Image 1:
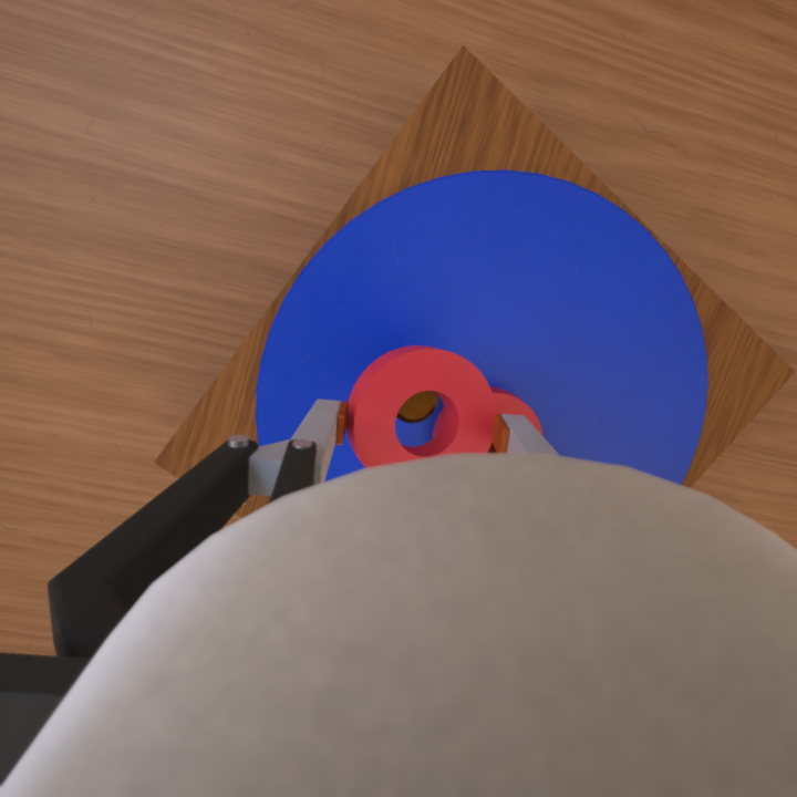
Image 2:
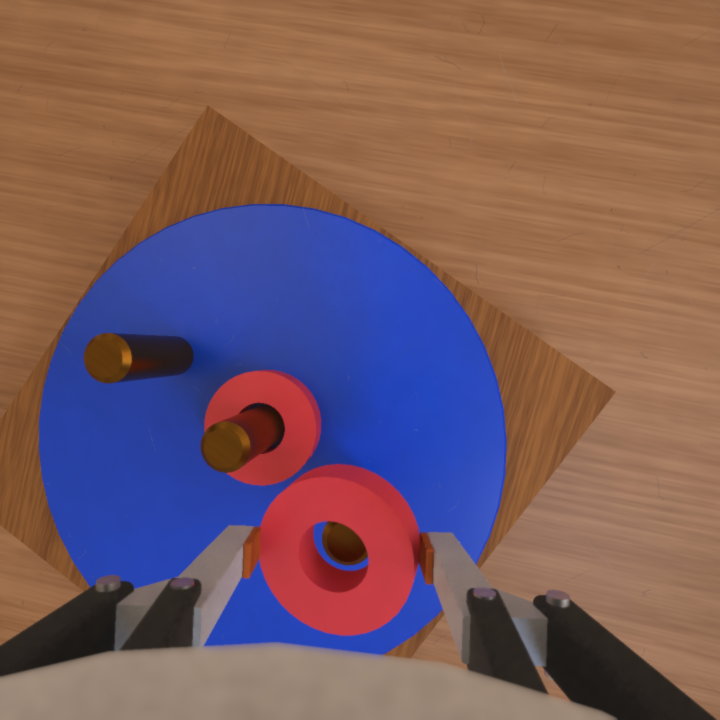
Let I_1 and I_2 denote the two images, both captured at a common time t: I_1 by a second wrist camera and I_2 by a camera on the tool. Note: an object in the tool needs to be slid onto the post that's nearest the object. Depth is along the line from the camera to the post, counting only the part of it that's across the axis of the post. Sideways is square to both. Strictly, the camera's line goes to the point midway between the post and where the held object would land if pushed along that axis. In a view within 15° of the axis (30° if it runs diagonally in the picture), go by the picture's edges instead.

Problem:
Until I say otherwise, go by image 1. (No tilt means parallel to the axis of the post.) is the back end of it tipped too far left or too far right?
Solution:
right

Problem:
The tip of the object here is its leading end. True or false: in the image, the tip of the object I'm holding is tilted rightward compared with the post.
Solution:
False

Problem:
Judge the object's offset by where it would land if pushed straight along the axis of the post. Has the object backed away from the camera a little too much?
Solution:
Yes

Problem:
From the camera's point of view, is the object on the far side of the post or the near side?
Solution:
The far side

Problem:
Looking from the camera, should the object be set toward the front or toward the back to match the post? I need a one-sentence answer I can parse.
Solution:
It should be set toward the front.

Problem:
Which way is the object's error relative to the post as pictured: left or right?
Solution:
Left

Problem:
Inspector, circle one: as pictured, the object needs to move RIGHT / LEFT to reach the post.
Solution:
Right

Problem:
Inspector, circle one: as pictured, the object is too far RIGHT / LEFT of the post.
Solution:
Left
